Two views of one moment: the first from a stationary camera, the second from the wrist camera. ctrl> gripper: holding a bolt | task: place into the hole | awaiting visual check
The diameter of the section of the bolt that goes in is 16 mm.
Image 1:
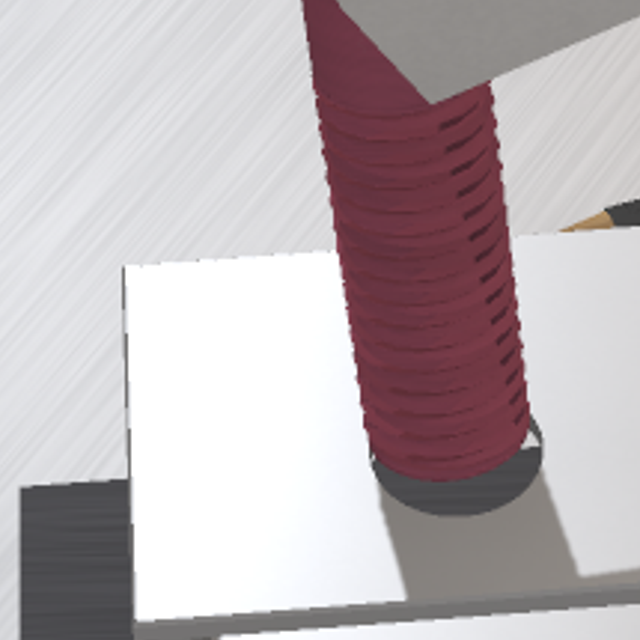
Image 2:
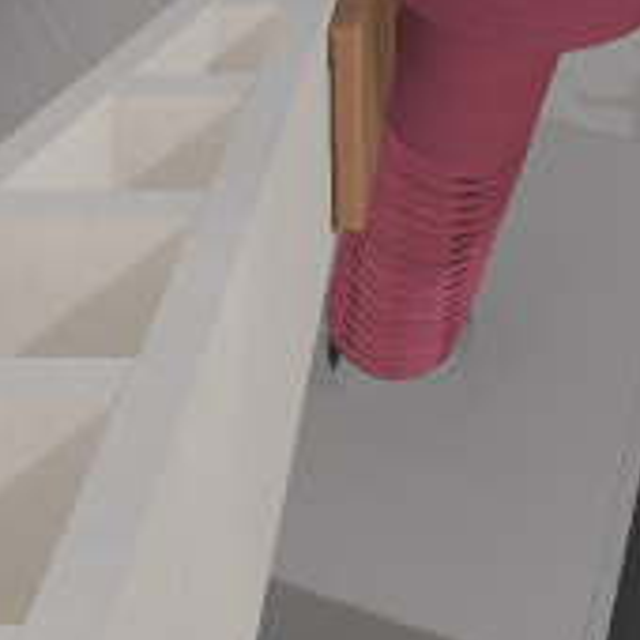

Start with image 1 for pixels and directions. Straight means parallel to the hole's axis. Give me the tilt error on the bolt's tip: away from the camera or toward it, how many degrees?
Toward the camera, 11°
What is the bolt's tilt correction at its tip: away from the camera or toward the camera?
The tip needs 11° away from the camera.
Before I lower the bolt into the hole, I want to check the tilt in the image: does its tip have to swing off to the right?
No
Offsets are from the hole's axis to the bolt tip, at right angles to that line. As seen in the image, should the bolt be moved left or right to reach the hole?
Right
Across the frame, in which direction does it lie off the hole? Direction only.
left
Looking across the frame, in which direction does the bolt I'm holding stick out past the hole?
To the left.
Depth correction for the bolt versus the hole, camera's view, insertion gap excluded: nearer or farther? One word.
farther
